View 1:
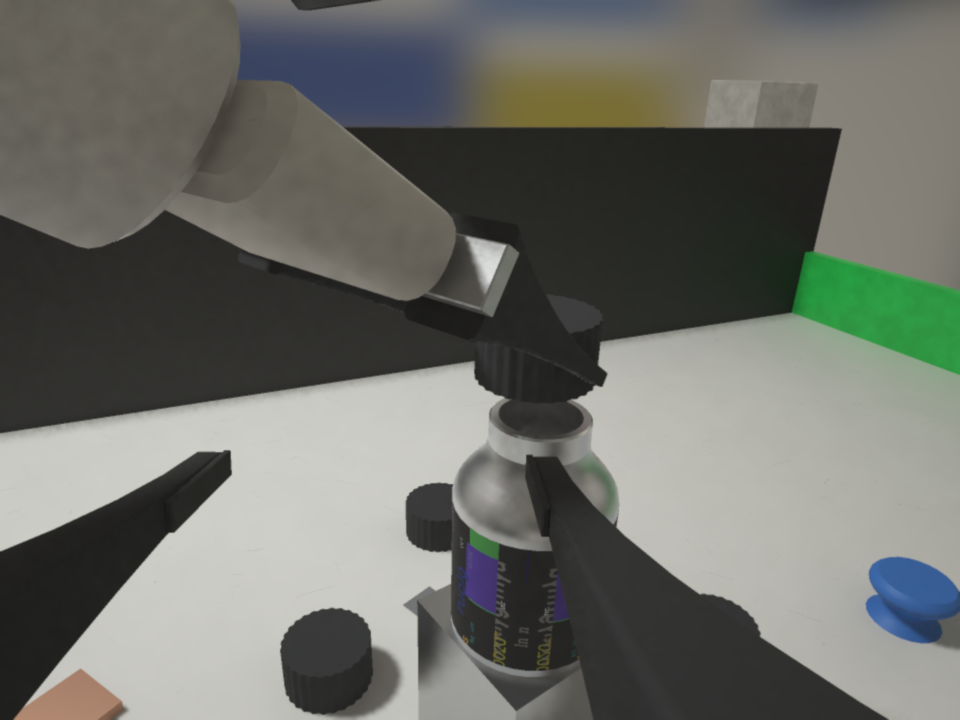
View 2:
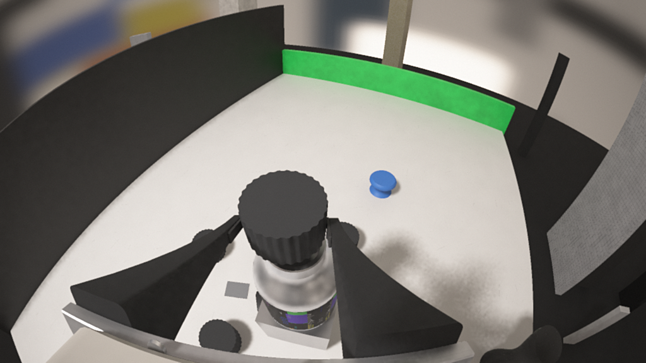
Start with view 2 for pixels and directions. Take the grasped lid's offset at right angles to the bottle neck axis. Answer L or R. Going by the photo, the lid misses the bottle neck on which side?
L

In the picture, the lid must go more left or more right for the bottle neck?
More right

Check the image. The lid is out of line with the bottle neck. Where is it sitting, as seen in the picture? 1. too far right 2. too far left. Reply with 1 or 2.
2
